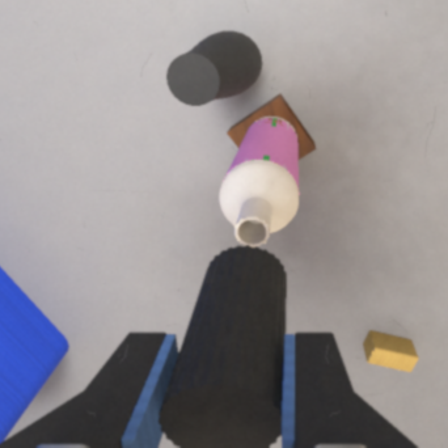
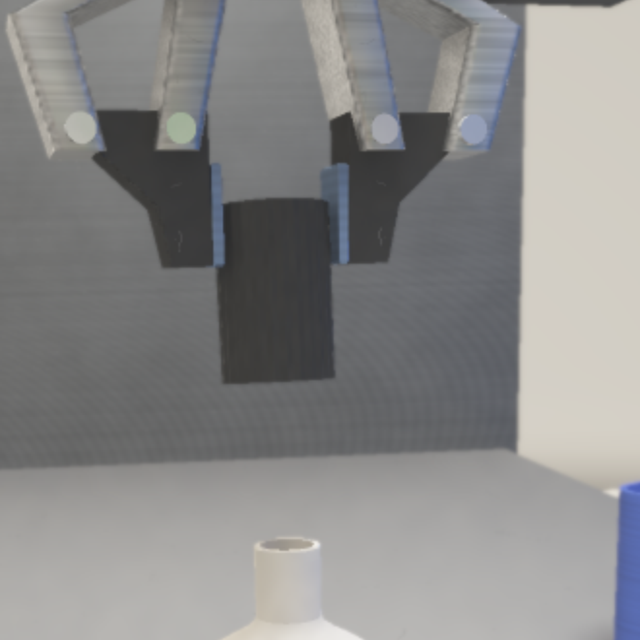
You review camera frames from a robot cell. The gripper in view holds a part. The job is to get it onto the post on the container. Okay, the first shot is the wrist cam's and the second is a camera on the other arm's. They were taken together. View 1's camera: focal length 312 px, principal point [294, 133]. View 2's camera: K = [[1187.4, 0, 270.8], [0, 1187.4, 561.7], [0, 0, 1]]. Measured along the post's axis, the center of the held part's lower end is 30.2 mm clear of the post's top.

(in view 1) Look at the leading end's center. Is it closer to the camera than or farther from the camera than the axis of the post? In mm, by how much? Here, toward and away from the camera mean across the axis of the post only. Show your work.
View 1: leading end at [246, 277], post at [252, 232]
View 2: leading end at [278, 380], post at [287, 544]
Let g be the gap along the axis, d the offset away from view 1's camera, and s the offset to the right in view 1
s ≈ 1.1 mm
In view 1 it looks 10.2 mm out along the axis: 0.59 g + 0.81 d - 0.01 s = 10.2
In view 2 it looks 27.6 mm out along the axis: 0.98 g + 0.21 d - 0.01 s = 27.6
Solving: g = 30.2 mm, d = -9.4 mm
=> closer, 9.4 mm
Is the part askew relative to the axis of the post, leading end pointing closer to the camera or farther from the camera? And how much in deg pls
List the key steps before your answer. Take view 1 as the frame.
If it were straight, the part would be seen about 43° from end-on
It's seen about 46° from end-on
Its tail end leans 46 - 43 = 3° farther from the camera, so its leading end points closer to the camera
=> closer, 3°
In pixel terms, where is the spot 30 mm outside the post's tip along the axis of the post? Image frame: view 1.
[236, 305]
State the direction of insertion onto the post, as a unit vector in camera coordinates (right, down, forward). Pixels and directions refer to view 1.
[0.00, -0.31, 0.95]
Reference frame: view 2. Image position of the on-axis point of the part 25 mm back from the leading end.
[271, 227]
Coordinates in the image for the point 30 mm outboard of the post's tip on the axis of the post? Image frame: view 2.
[282, 378]
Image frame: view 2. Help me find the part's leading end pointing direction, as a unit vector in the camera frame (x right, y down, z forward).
[0.05, 0.98, 0.17]
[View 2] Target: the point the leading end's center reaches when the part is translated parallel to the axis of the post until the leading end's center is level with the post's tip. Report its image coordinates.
[282, 555]
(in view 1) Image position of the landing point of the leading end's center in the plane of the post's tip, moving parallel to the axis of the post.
[260, 209]
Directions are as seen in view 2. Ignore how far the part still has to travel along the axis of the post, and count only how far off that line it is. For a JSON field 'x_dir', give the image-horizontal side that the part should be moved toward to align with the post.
right
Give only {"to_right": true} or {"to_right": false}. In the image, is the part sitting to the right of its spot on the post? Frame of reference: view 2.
{"to_right": false}
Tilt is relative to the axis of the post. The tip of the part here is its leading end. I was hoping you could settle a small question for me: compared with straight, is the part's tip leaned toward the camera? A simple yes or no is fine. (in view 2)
Yes
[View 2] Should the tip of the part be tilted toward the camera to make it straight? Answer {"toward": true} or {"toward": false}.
{"toward": false}
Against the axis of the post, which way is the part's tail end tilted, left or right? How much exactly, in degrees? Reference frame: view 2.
left, 1°
